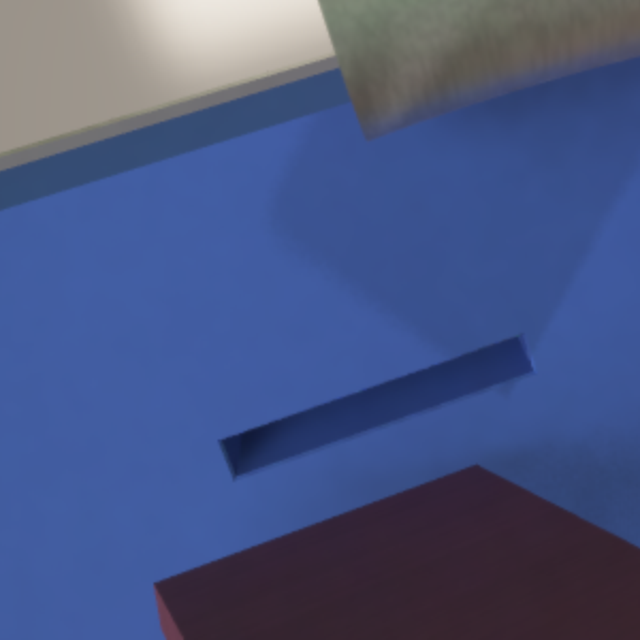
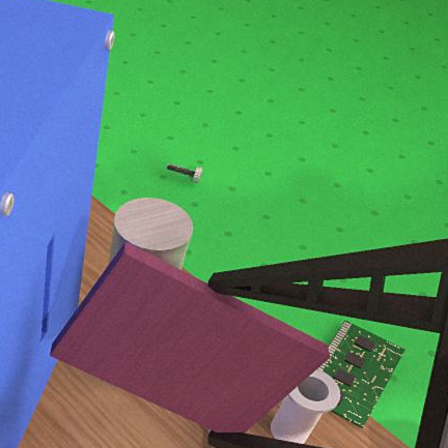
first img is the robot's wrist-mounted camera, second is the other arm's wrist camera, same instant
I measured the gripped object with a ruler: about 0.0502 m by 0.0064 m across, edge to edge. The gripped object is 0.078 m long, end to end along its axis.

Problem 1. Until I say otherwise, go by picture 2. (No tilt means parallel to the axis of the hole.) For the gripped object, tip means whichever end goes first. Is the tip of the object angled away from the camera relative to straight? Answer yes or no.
no
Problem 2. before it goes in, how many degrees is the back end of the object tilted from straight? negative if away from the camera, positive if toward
-22.5°
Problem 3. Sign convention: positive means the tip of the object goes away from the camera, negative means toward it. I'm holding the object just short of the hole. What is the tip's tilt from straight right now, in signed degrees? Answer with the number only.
-22.5
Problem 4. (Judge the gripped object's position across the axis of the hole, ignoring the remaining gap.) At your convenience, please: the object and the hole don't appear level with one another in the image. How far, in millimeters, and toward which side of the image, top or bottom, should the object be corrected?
Toward the bottom, 0.8 mm
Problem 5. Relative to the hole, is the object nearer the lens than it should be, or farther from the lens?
Nearer
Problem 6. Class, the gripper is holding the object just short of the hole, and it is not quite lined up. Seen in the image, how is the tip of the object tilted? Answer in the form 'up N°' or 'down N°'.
up 9.0°
